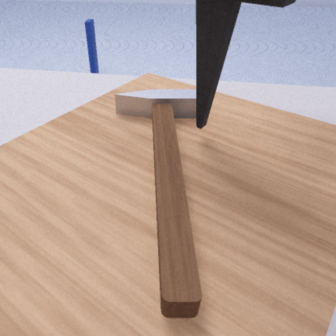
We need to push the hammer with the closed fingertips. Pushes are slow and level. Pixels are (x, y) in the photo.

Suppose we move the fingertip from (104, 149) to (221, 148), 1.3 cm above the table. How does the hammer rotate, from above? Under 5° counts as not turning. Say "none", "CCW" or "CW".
CCW
